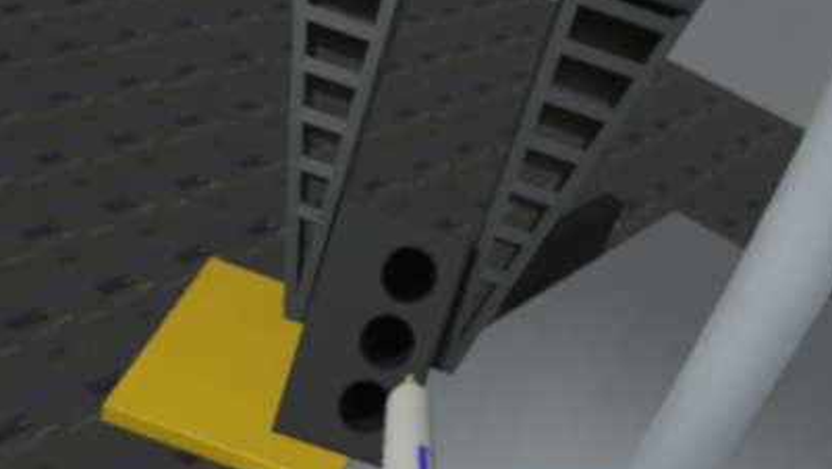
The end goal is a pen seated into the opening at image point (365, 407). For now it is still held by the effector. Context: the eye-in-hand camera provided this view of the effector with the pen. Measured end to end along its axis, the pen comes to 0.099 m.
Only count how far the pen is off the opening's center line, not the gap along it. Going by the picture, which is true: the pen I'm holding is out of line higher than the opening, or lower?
higher
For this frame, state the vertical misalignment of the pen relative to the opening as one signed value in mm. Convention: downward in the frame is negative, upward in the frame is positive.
+7 mm
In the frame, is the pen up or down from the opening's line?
It's up from the line in the frame.
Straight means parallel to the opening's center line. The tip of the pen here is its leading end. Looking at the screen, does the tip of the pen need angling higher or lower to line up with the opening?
Lower
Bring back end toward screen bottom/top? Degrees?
Toward screen top, 11°
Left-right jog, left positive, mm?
9 mm
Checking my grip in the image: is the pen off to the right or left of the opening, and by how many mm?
Right, 9 mm
